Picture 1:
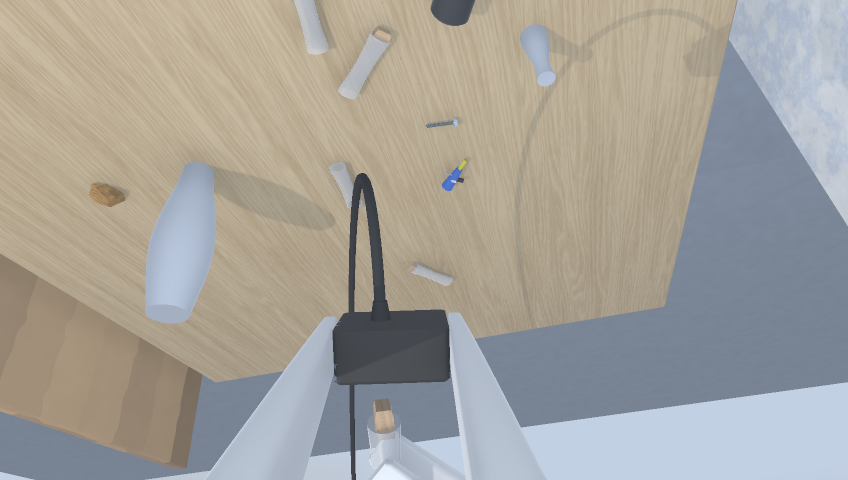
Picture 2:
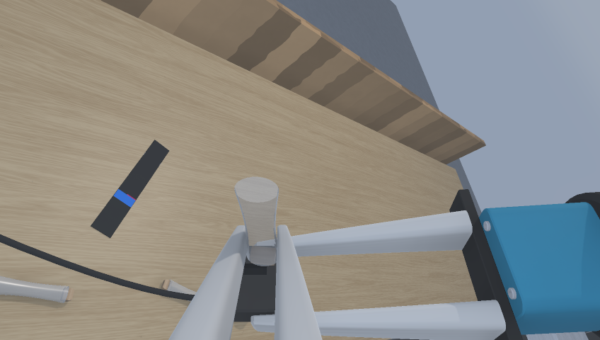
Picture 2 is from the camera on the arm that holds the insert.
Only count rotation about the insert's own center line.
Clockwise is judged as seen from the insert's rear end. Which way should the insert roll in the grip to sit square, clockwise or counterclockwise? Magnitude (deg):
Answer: Counterclockwise, 7°
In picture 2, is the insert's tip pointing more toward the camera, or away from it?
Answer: Away
